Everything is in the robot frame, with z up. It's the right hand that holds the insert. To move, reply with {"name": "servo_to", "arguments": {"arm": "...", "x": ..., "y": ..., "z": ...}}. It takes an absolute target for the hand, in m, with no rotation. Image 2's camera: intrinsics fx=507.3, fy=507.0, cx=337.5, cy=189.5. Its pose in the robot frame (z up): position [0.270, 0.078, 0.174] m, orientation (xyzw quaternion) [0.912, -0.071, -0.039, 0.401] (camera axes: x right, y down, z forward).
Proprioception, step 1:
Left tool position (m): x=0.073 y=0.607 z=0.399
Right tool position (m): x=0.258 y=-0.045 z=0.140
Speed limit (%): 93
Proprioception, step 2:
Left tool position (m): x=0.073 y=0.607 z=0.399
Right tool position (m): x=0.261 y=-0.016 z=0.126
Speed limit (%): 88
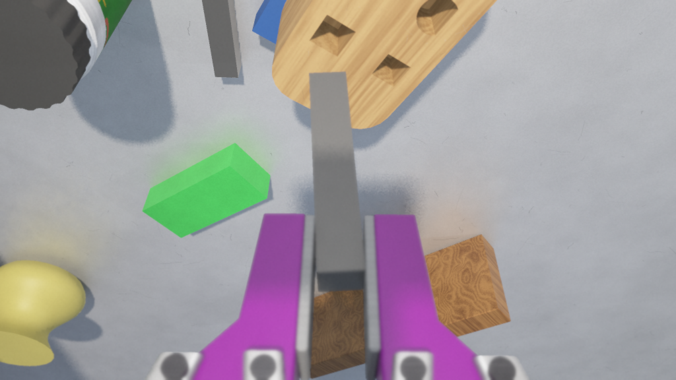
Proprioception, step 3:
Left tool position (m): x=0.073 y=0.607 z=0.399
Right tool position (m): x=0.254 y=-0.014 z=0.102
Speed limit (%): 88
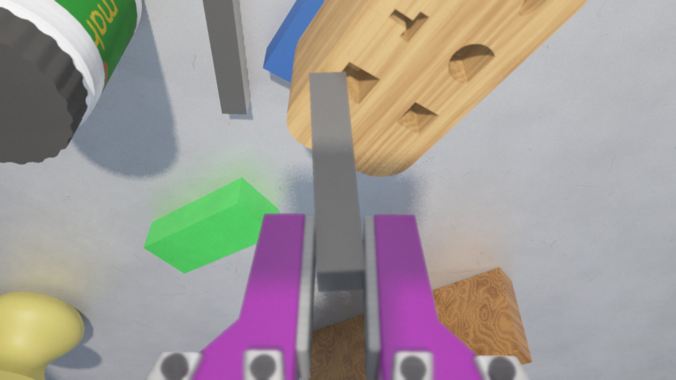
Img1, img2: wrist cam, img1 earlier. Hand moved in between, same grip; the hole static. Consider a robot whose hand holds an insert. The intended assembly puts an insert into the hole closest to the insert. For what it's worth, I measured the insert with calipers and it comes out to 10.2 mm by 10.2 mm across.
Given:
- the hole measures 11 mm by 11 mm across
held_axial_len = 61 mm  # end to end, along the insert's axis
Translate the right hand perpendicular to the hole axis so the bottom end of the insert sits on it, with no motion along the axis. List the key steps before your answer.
Now at x=0.254 y=-0.014 z=0.102
Move by x=0.007 y=-0.003 z=0.000
x: 0.254 + 0.007 = 0.261
y: -0.014 - 0.003 = -0.017
z: 0.102 + 0.000 = 0.102
Answer: {"name": "servo_to", "arguments": {"arm": "right", "x": 0.261, "y": -0.017, "z": 0.102}}

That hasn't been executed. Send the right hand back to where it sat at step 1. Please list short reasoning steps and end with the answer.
Now at x=0.254 y=-0.014 z=0.102
Move by x=0.004 y=-0.031 z=0.038
x: 0.254 + 0.004 = 0.258
y: -0.014 - 0.031 = -0.045
z: 0.102 + 0.038 = 0.140
Answer: {"name": "servo_to", "arguments": {"arm": "right", "x": 0.258, "y": -0.045, "z": 0.140}}

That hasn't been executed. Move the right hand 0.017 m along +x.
{"name": "servo_to", "arguments": {"arm": "right", "x": 0.271, "y": -0.014, "z": 0.102}}
